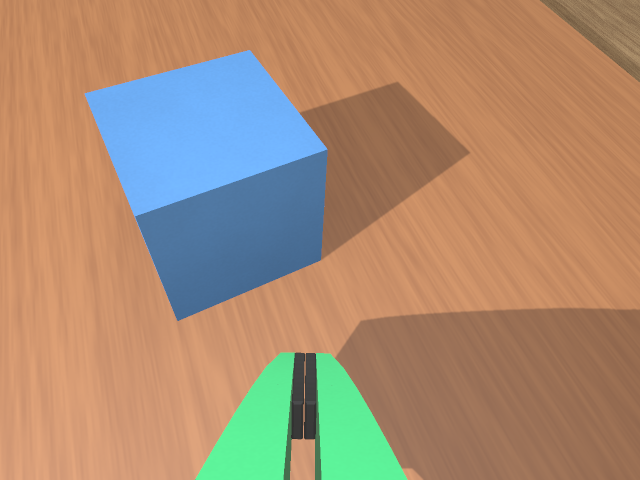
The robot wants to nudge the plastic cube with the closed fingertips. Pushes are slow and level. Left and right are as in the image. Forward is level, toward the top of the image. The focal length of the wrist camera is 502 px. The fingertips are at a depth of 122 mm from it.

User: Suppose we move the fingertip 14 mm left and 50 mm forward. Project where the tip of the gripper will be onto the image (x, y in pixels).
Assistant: (262, 211)

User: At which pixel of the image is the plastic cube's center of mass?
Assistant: (213, 184)

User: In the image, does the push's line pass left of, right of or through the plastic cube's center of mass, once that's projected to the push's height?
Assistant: Right of it

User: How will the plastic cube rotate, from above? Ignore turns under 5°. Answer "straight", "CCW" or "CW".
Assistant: CCW
